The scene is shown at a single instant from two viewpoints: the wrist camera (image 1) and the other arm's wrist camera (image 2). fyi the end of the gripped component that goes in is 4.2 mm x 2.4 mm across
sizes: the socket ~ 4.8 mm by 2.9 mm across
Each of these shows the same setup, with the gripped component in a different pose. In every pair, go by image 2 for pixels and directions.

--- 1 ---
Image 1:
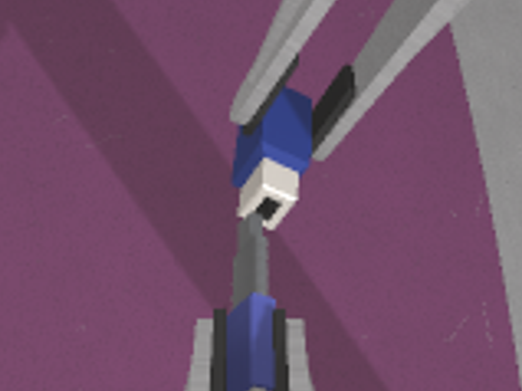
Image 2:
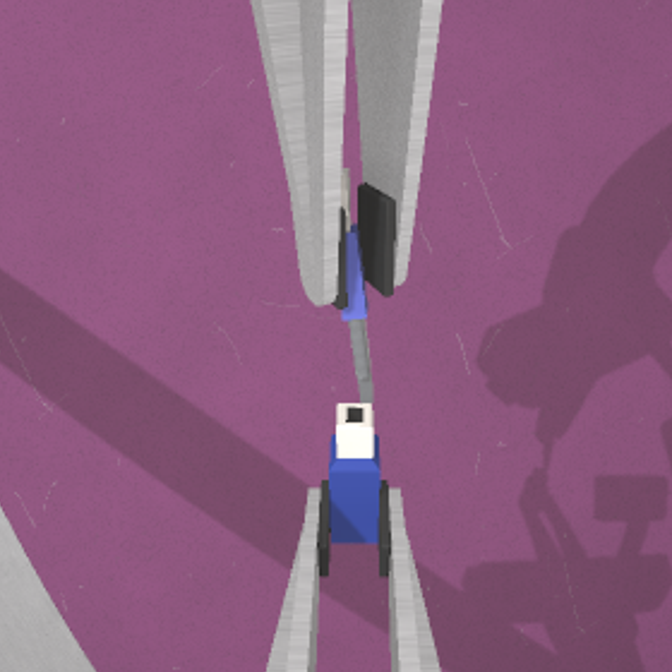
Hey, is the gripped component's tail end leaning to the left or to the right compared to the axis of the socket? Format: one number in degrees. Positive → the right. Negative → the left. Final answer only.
-8

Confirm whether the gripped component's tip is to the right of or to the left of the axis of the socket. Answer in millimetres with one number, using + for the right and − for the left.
2
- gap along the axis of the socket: 3 mm

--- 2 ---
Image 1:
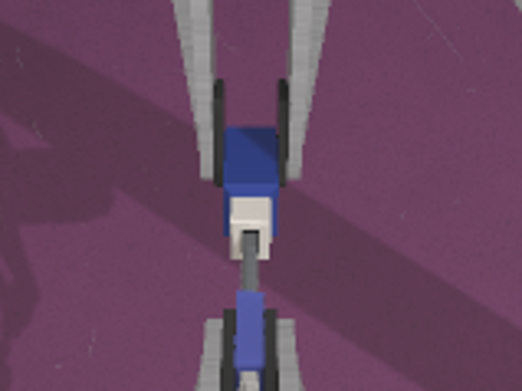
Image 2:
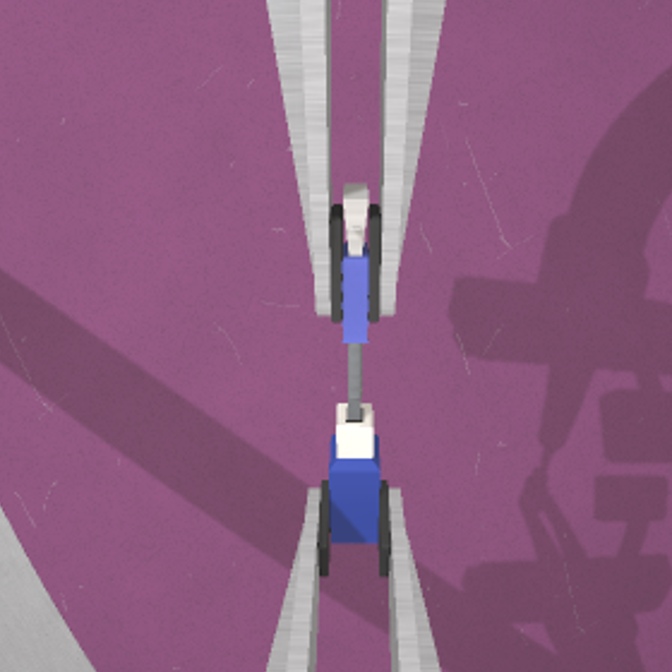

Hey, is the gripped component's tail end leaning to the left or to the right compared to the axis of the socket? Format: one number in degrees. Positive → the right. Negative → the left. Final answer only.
0

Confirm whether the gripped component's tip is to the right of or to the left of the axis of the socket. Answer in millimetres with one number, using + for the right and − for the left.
0
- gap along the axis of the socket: 0 mm

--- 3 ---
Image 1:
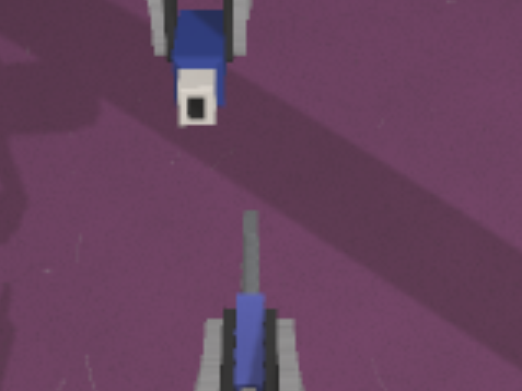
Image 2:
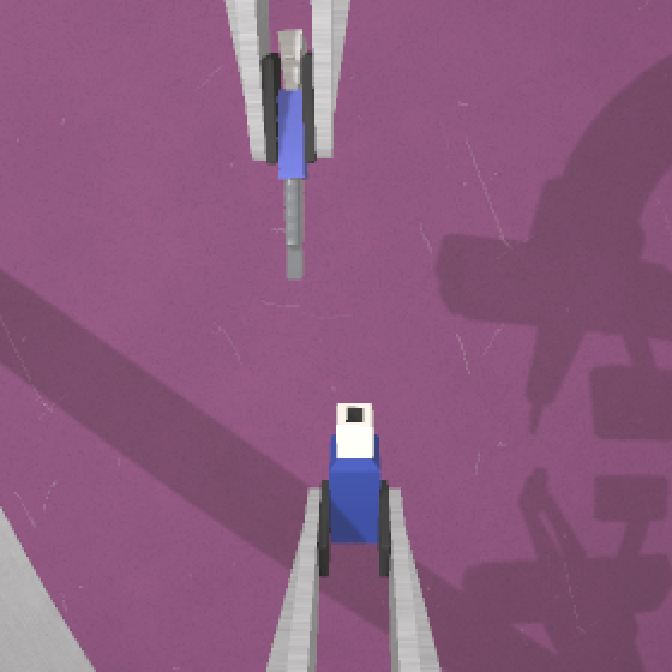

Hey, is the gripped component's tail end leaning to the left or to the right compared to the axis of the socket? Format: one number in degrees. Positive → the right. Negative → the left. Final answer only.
1

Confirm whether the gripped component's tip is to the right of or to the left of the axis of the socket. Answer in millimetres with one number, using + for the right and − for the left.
-10
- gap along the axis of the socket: 26 mm

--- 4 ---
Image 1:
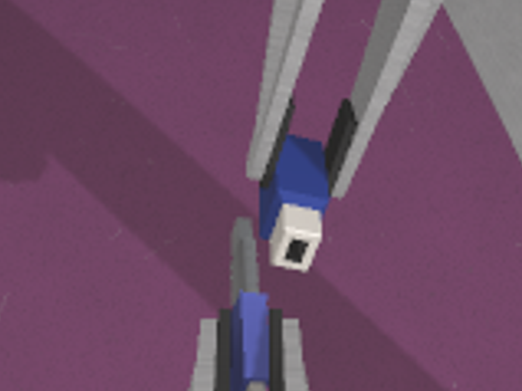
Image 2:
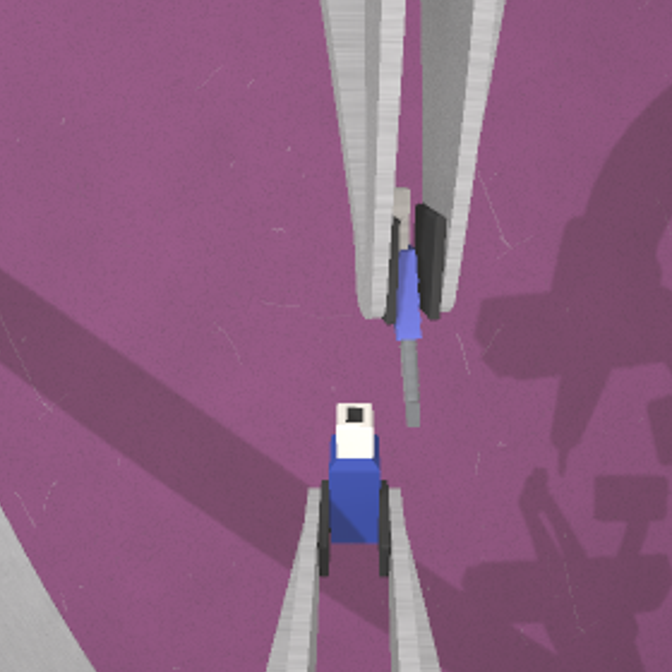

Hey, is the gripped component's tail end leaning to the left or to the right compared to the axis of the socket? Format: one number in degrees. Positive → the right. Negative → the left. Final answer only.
-6

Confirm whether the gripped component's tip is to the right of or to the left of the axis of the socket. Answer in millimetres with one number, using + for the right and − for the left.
11
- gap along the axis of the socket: 1 mm
